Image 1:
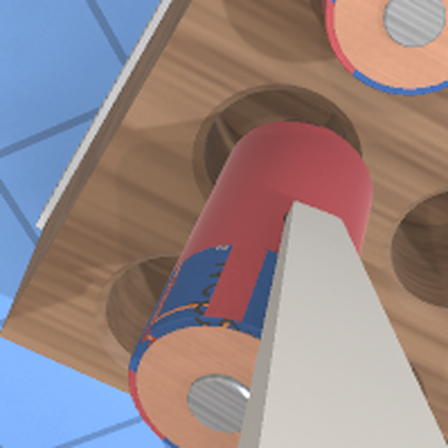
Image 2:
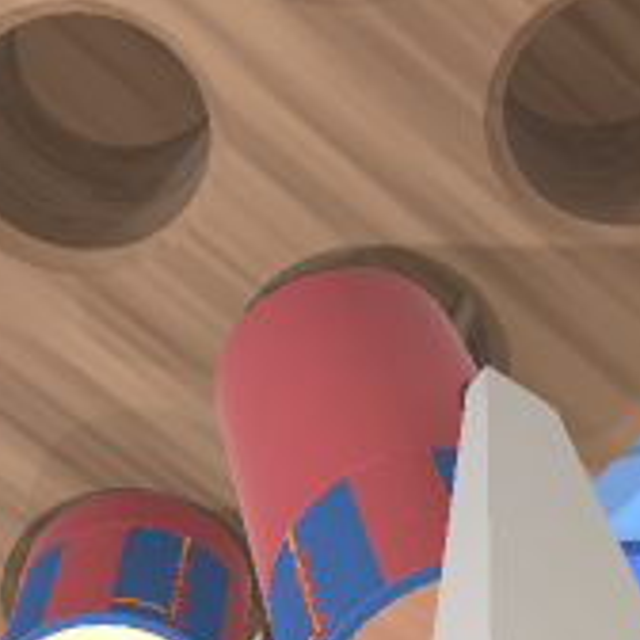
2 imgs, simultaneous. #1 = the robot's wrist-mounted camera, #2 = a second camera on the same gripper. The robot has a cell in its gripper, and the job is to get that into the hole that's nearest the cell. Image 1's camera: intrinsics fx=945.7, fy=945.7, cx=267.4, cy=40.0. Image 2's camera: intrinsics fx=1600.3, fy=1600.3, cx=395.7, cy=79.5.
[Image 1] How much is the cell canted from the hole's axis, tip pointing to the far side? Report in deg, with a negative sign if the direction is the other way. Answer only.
-3.0
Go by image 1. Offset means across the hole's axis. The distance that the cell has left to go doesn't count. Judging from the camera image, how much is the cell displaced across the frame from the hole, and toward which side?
3.7 mm toward the right
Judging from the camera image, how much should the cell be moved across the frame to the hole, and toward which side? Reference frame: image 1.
3.7 mm toward the left
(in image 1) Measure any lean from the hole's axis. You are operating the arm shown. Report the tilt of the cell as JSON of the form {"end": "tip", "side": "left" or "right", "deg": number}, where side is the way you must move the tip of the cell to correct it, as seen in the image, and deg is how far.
{"end": "tip", "side": "left", "deg": 12.3}
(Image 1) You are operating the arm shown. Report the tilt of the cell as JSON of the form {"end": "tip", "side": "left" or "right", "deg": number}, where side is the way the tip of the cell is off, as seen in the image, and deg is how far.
{"end": "tip", "side": "right", "deg": 12.3}
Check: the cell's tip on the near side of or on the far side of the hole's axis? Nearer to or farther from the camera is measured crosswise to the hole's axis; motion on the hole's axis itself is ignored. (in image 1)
Far side
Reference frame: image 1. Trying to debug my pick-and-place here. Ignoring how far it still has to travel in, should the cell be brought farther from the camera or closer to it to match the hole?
Closer
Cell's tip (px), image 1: (298, 184)
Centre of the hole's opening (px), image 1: (277, 161)
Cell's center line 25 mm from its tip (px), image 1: (266, 275)
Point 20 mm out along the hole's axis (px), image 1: (277, 223)
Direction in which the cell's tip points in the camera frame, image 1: [0.22, -0.41, 0.88]
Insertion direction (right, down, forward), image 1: [0.01, -0.37, 0.93]
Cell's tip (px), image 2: (338, 377)
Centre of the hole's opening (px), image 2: (370, 372)
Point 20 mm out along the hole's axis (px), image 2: (369, 479)
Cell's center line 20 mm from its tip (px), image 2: (380, 483)
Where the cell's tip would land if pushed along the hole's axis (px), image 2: (339, 352)
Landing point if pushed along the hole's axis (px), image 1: (297, 170)
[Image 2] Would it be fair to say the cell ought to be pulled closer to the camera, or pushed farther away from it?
pushed
